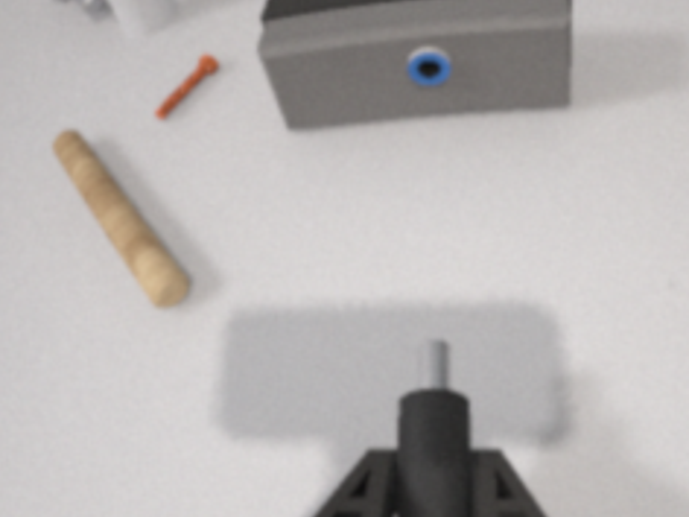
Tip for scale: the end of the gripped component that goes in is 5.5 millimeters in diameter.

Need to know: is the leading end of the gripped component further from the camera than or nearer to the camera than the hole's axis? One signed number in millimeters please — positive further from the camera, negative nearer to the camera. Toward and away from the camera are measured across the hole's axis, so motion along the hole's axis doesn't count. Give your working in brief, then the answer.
Leading end at (434, 344), hole at (429, 68)
Gap along the axis ≈ 77.1 mm
Pushed straight in, it lands at (443, 59)
Its miss has a component of 10.1 px nearer to the camera
Scale that way ≈ 3.34 px/mm
Offset = 10.1 / 3.34 = 3.0 mm
Answer: -3.0
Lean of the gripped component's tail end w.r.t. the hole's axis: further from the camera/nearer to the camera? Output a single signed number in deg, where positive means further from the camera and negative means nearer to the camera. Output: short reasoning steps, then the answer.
If it were straight, the gripped component would be seen about 59° from end-on
It's seen about 59° from end-on
Its tail end leans 59 - 59 = 0°
Answer: 0
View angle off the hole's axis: 37 degrees
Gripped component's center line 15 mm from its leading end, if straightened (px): (432, 427)
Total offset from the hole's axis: 4.3 mm
